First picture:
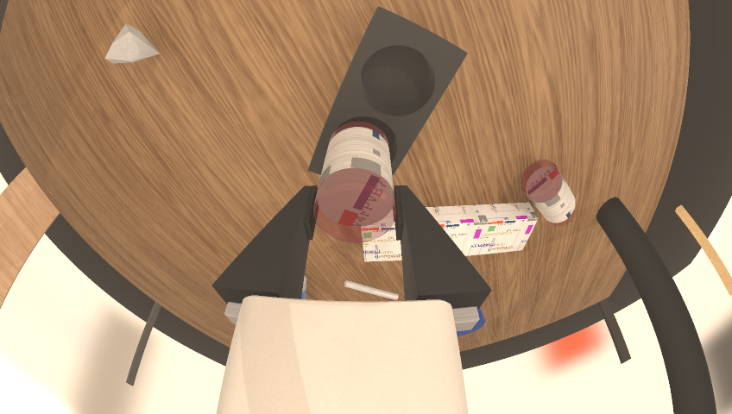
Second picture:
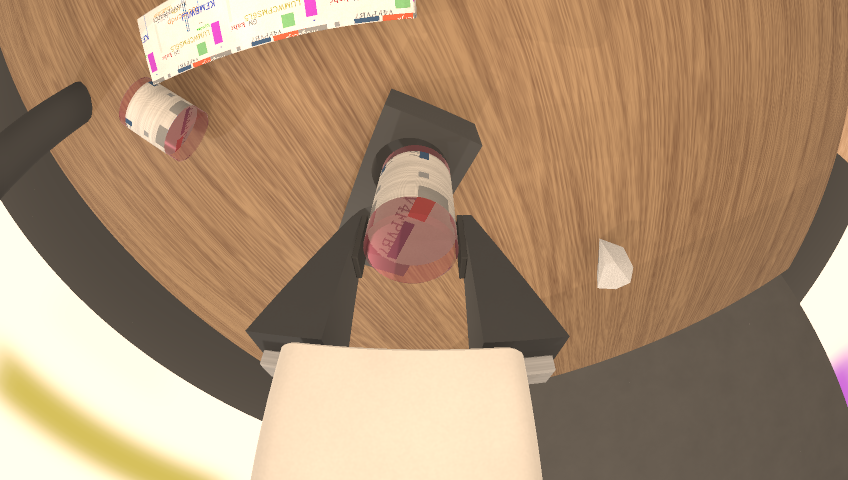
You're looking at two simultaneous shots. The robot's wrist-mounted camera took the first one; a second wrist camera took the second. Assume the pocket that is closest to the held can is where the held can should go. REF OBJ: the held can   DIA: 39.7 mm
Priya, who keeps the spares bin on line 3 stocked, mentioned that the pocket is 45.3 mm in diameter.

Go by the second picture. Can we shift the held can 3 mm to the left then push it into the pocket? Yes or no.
Yes. It's already straight, so go ahead.

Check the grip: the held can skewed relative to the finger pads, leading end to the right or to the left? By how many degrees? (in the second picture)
0 deg

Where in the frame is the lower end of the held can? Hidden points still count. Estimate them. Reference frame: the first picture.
(358, 147)

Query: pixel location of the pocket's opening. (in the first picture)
(363, 147)

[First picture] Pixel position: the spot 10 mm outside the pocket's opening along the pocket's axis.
(363, 155)

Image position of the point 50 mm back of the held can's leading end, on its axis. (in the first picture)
(355, 195)

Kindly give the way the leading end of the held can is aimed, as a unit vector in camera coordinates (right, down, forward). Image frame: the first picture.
[0.00, -0.66, 0.75]

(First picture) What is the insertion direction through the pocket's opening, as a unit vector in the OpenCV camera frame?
[0.00, -0.64, 0.77]

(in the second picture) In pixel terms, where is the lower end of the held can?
(415, 174)

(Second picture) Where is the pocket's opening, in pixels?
(410, 173)

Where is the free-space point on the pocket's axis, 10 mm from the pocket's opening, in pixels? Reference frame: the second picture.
(409, 182)

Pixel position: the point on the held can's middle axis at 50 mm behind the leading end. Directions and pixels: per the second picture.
(412, 229)

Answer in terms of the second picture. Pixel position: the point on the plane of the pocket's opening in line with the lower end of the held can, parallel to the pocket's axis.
(415, 174)

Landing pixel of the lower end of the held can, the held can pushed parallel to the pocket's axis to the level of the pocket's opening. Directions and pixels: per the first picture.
(358, 146)
